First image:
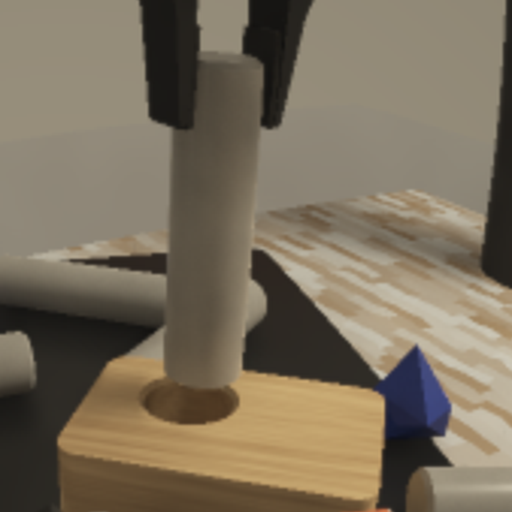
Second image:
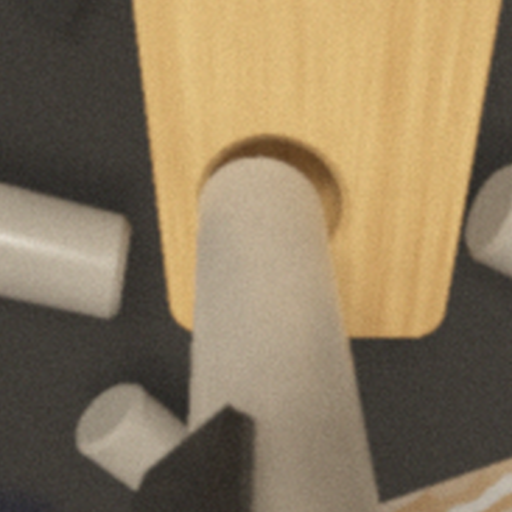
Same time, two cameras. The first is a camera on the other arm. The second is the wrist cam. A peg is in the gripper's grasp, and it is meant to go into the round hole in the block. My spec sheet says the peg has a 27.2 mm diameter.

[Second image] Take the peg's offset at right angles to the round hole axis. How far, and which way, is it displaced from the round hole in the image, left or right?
3.1 mm left

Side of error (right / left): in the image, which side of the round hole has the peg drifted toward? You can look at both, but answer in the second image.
Left

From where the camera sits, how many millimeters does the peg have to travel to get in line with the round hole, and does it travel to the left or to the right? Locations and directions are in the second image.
3.1 mm, to the right

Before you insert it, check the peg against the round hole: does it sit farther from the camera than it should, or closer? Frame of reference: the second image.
Closer

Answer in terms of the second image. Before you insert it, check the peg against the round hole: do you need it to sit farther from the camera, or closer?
Farther

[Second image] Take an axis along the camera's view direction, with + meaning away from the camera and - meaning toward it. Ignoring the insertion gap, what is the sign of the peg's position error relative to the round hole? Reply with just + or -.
-

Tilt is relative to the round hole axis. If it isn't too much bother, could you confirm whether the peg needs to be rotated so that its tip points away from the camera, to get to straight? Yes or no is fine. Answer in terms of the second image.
No

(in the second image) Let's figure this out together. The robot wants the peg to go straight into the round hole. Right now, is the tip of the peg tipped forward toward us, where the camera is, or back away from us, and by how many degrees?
Back away from us, 2 degrees.

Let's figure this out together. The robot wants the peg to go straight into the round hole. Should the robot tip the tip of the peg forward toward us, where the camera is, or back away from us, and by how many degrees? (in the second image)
Forward toward us, 2 degrees.
